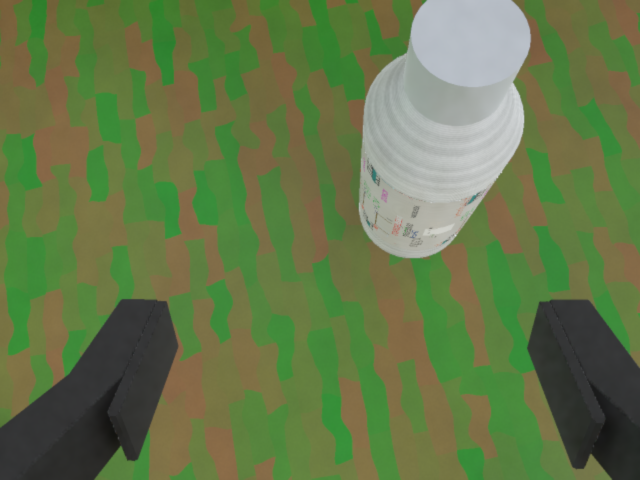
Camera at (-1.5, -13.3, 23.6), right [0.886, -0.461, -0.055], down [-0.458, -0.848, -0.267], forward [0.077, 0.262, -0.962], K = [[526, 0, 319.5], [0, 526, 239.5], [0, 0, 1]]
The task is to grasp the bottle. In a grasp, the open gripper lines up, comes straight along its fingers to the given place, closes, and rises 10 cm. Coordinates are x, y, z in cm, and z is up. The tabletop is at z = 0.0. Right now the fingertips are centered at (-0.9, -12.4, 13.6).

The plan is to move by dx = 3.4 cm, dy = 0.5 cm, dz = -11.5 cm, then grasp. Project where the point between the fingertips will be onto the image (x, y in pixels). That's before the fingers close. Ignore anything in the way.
(416, 305)

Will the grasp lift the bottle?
No

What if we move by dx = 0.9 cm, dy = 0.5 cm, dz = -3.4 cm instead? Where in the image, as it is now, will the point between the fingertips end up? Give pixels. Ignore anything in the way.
(372, 304)

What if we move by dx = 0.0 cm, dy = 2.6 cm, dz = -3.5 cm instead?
(302, 250)
